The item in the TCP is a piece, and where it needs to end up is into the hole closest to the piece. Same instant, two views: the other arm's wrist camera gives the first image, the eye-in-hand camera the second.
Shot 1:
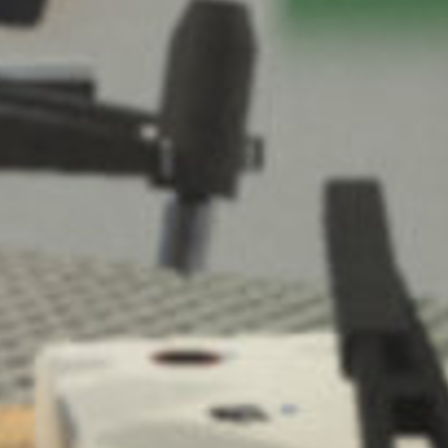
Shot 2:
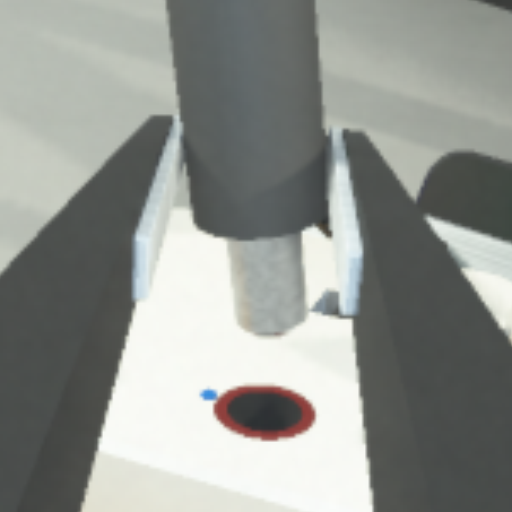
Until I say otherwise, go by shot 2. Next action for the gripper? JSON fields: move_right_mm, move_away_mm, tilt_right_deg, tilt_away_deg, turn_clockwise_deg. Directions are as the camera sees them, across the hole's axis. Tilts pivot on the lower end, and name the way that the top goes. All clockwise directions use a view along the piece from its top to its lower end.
{"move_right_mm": -0.1, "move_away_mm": 2.6, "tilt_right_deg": 9, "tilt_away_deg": 1, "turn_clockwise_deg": 0}
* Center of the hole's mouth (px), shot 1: (186, 358)
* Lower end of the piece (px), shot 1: (179, 277)
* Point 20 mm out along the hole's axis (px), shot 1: (188, 237)
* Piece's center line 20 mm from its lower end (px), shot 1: (196, 159)
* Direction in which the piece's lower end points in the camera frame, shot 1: [-0.15, 0.99, -0.04]
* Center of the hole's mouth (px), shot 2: (264, 411)
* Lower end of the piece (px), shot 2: (272, 325)
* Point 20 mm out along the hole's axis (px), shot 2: (277, 260)
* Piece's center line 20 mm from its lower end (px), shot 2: (256, 160)
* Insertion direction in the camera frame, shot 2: [-0.08, 0.93, 0.35]
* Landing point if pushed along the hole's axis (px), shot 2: (264, 423)
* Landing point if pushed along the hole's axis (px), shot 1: (178, 354)

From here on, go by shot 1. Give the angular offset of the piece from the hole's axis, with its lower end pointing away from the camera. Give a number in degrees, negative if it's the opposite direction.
-6
